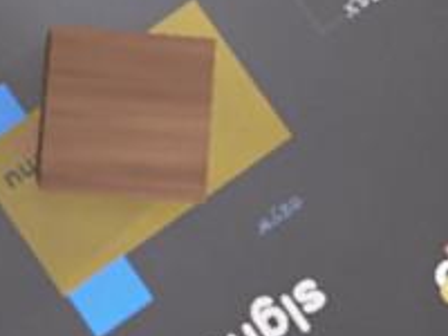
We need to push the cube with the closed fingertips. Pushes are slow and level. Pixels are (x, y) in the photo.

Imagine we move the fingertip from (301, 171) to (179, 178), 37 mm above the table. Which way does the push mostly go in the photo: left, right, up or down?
left

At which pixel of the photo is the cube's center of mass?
(117, 113)

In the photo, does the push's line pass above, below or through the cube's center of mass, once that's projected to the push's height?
Below it

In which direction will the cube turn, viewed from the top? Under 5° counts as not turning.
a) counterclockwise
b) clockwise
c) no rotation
b
